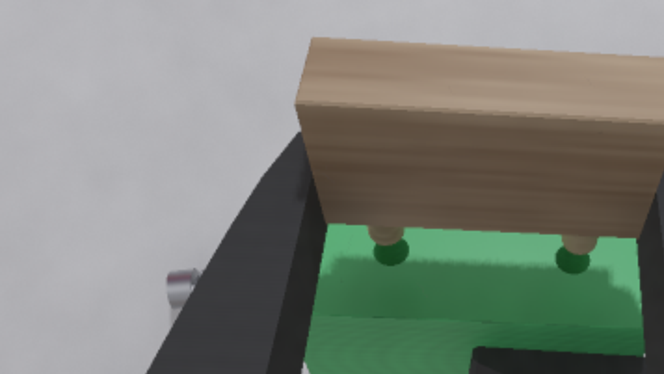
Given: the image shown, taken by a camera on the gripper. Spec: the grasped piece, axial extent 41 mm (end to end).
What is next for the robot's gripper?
Move the grasped piece 2 mm away from the camera. Then push it straight in.
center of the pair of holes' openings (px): [482, 254]
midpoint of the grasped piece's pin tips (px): [483, 236]
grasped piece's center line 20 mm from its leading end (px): [486, 170]
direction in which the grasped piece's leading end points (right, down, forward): [-0.06, 0.58, 0.82]
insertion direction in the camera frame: [-0.06, 0.58, 0.81]
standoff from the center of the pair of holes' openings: 9 mm
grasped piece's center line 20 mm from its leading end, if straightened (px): [486, 170]
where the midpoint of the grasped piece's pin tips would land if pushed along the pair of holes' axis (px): [482, 261]
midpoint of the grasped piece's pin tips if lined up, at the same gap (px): [483, 229]
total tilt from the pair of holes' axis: 0.2°
